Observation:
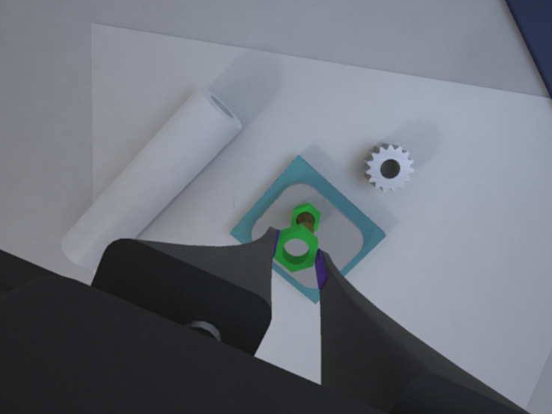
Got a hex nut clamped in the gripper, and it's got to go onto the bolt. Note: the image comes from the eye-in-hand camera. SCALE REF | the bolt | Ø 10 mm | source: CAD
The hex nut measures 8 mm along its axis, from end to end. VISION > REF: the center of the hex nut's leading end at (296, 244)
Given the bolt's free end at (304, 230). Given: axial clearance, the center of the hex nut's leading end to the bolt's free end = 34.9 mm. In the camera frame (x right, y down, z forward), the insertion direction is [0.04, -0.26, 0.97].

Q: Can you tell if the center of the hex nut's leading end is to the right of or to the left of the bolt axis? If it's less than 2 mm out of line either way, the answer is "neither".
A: left
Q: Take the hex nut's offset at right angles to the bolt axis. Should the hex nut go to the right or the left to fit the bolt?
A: It should go to the right.
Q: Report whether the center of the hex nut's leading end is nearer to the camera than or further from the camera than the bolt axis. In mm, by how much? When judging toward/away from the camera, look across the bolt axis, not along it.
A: nearer, 6 mm
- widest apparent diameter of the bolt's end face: 18 px
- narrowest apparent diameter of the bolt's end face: 17 px
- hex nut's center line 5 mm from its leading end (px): (296, 248)
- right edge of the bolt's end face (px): (313, 231)
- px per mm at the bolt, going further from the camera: 1.8
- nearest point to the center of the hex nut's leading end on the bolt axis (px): (303, 257)
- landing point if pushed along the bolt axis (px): (299, 219)
